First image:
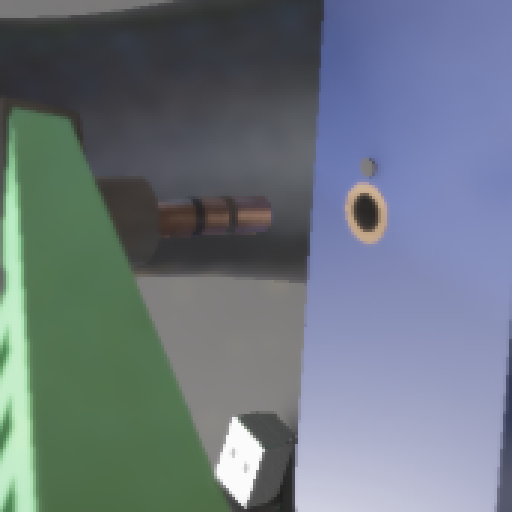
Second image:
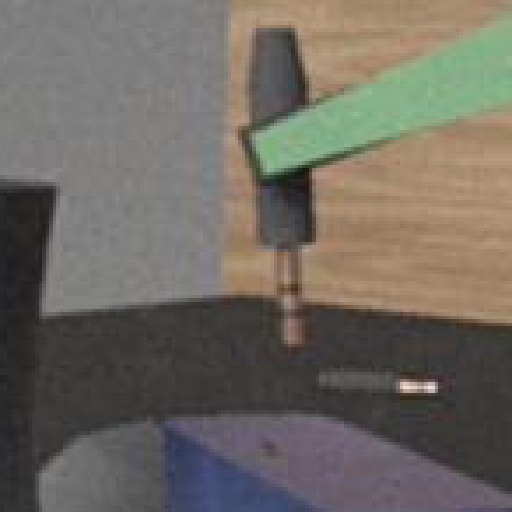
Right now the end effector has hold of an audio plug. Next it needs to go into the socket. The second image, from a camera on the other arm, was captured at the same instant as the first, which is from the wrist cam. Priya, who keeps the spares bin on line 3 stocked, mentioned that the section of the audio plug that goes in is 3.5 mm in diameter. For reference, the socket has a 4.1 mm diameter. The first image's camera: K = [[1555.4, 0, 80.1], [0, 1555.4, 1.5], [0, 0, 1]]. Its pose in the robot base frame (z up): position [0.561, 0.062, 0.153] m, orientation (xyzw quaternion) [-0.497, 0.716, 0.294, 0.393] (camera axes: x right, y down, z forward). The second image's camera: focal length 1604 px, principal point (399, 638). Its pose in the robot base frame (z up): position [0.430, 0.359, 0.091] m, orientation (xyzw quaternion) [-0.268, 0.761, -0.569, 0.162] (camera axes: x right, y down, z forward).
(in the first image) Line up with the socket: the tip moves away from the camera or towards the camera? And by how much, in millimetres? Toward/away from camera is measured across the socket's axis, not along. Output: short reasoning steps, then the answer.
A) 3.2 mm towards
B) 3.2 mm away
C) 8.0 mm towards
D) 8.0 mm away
The first image: tip at (265, 213), socket at (366, 212)
The second image: tip at (292, 346), socket at (278, 454)
Let g be the gap along the axis, d the offset away from the first image's camera, and s the offset downward in the first image
s ≈ -1.2 mm
In the first image it looks 9.4 mm out along the axis: 0.76 g + 0.65 d = 9.4
In the second image it looks 15.4 mm out along the axis: 0.98 g - 0.13 d - 0.14 s = 15.4
Solving: g = 15.1 mm, d = -3.2 mm
=> B
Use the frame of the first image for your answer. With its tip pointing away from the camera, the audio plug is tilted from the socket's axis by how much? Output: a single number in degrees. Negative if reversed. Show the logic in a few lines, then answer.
If it were straight, the audio plug would be seen about 53° from end-on
It's seen about 57° from end-on
Its tail end leans 57 - 53 = 4° away from the camera, so its tip points towards the camera
=> -4
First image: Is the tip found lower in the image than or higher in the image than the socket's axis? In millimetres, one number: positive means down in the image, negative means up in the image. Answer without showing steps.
-1.2
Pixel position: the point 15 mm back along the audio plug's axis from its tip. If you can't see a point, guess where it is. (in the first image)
(128, 220)
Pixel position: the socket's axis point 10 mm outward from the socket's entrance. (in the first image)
(289, 223)
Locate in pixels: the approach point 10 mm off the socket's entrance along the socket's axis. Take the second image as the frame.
(280, 384)
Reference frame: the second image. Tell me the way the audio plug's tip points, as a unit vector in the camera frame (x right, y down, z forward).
[0.04, 0.95, 0.30]
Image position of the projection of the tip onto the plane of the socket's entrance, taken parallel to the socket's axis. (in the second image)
(288, 450)
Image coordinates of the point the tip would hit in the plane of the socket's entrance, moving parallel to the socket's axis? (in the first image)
(384, 198)
